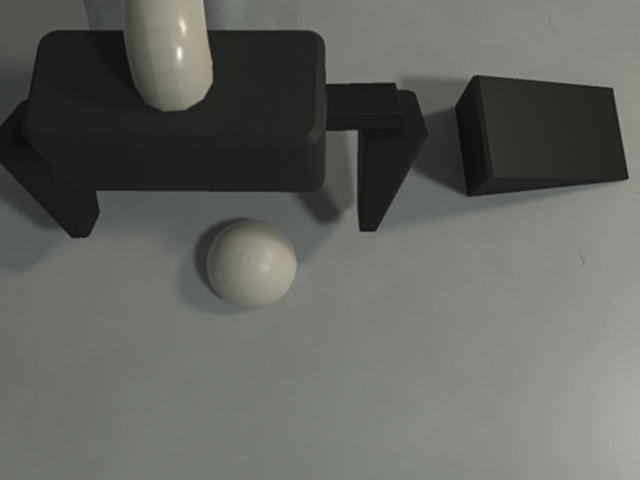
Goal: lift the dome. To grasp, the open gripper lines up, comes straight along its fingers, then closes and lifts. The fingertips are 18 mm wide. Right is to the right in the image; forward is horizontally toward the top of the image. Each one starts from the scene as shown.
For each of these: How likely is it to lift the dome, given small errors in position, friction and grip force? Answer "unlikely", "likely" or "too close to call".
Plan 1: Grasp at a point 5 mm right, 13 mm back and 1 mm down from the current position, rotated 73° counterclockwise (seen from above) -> unlikely
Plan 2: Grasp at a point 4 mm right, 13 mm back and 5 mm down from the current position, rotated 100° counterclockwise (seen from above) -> too close to call
